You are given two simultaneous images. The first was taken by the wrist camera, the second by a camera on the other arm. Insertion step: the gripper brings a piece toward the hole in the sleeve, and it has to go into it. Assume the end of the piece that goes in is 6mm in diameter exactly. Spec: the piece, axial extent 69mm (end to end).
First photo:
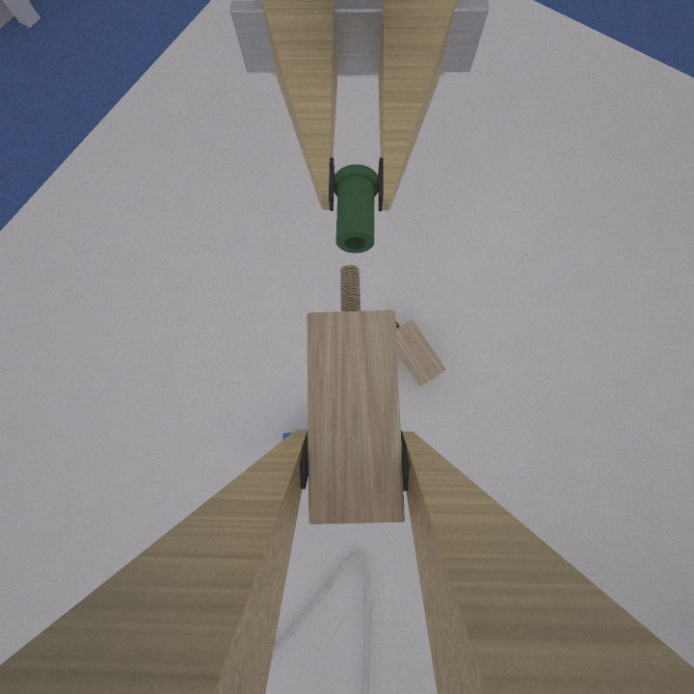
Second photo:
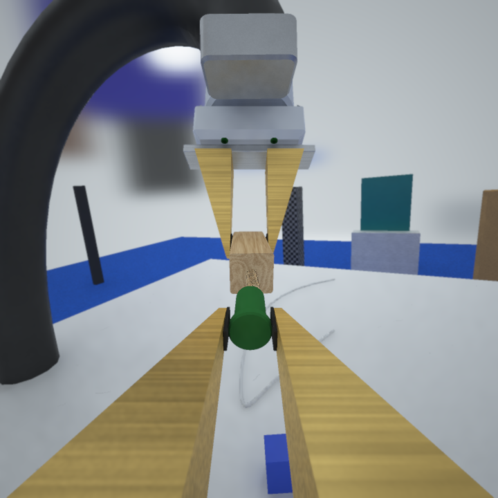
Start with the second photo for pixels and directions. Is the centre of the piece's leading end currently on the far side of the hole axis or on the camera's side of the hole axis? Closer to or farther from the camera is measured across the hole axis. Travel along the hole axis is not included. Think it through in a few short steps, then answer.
The second photo: tip at (253, 291), hole at (250, 298)
The first photo: tip at (349, 269), hole at (355, 243)
Let g be the gap along the axis, d the offset away from the second photo's camera, and s the offset to the right in the second photo
s ≈ 1.6 mm
In the second photo it looks 3.3 mm out along the axis: 0.47 g - 0.88 d + 0.01 s = 3.3
In the first photo it looks 7.7 mm out along the axis: 0.84 g + 0.55 d = 7.7
Solving: g = 8.6 mm, d = 0.9 mm
Answer: far side

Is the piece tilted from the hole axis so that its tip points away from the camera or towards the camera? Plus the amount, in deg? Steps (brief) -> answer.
Tip at (253, 291)
50 mm back along its center line: (249, 254)
If it were straight, that would be at (252, 256)
The difference has a component of 1.5 px towards the camera
At about 1.47 px/mm, that's 1.5 / 1.47 = 1.0 mm
Its tail end leans asin(1.0 / 50) = 1° that way, so its tip points away from the camera
Answer: away, 1 degree

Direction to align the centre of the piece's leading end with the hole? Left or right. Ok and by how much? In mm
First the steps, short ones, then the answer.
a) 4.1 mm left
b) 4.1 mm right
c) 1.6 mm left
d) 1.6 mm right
Tip at (253, 291), hole at (250, 298)
Gap along the axis ≈ 8.6 mm
Pushed straight in, it lands at (253, 300)
Its miss has a component of 3.7 px right
Scale that way ≈ 2.34 px/mm
Offset = 3.7 / 2.34 = 1.6 mm
Answer: c

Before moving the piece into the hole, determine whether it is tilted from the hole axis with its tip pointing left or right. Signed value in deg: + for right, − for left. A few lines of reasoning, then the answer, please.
Tip at (253, 291)
50 mm back along its center line: (249, 254)
If it were straight, that would be at (252, 256)
The difference has a component of 3.2 px left
At about 1.55 px/mm, that's 3.2 / 1.55 = 2.1 mm
Its tail end leans asin(2.1 / 50) = 2° that way, so its tip points right
Answer: 2

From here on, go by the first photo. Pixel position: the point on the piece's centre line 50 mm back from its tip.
(354, 436)

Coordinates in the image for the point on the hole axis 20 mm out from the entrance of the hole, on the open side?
(354, 302)

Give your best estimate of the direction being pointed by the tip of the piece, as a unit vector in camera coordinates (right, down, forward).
[-0.02, -0.95, 0.32]

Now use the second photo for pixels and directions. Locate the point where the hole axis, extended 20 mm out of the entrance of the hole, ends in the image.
(250, 279)

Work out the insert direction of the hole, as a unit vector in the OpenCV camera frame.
[0.00, 0.29, -0.96]

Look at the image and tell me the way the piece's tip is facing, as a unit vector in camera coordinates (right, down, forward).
[0.04, 0.31, -0.95]

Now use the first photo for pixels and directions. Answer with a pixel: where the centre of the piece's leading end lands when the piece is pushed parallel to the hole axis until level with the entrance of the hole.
(350, 244)

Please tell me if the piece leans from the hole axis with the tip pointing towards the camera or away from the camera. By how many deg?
away, 1 degree

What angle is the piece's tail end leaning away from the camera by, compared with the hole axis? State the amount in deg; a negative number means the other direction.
-1
